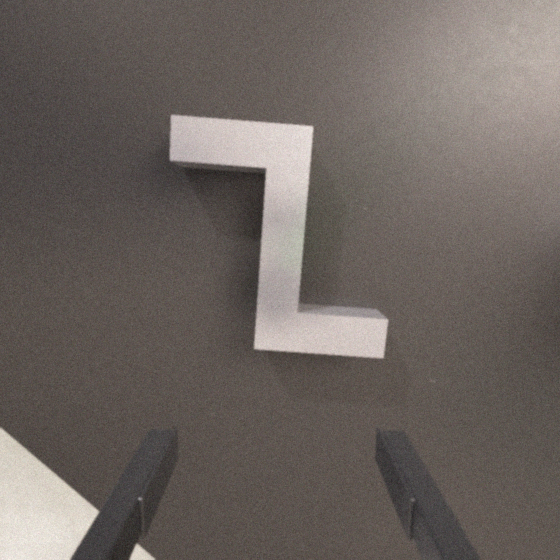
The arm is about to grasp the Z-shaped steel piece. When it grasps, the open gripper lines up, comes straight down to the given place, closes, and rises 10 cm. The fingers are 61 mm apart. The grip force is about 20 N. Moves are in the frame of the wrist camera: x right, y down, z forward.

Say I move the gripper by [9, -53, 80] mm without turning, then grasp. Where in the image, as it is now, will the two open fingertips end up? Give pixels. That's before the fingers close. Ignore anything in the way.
[236, 273] and [355, 274]

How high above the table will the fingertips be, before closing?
19 mm

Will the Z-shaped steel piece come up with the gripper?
Yes
